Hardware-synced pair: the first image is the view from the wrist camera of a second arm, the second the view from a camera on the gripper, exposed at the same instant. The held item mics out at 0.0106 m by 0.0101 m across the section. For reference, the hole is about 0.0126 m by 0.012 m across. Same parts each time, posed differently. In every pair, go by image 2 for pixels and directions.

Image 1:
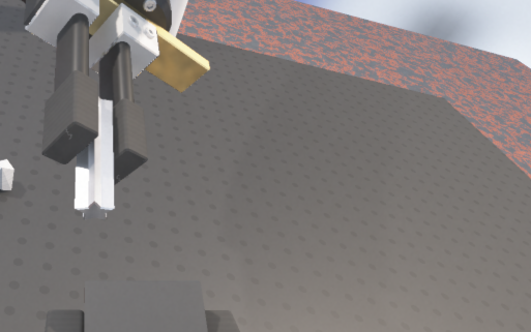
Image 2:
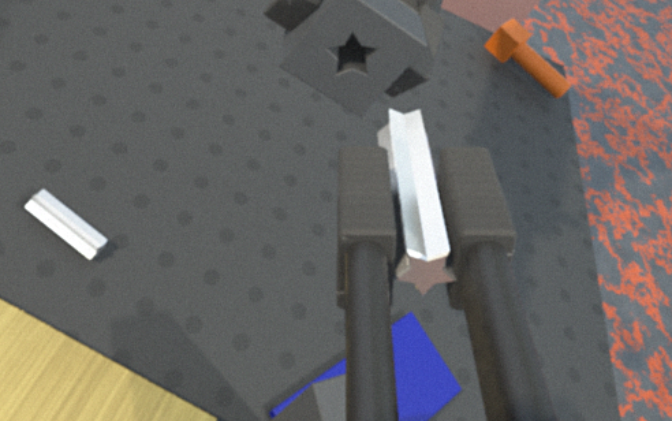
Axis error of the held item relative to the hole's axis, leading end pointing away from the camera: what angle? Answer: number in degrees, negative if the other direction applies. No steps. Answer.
2
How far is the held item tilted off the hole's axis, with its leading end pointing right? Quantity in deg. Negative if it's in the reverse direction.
0
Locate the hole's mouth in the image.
[352, 56]
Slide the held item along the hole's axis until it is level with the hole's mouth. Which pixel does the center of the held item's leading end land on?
[394, 68]

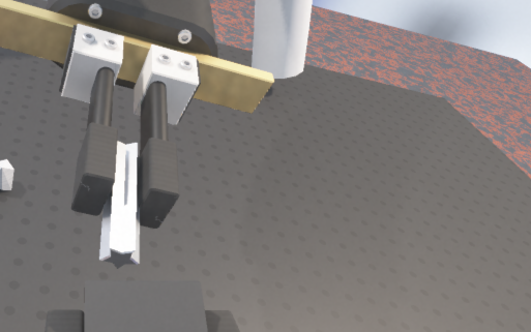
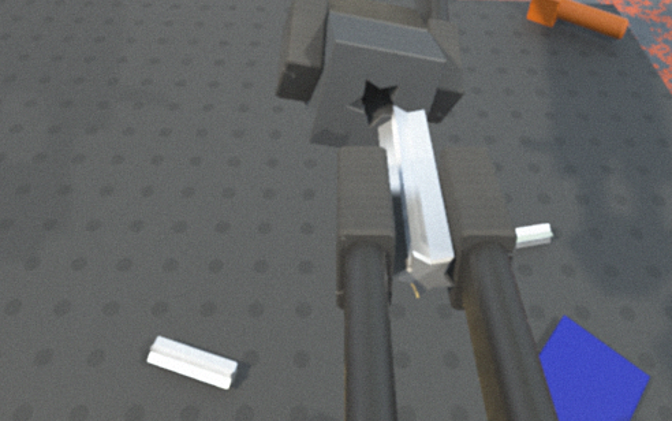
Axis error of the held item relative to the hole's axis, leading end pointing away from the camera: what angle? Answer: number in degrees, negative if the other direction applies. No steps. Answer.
-2
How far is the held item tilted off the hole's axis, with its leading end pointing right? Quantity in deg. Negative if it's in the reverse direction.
7
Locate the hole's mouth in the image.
[376, 102]
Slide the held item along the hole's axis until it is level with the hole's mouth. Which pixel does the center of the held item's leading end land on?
[394, 98]
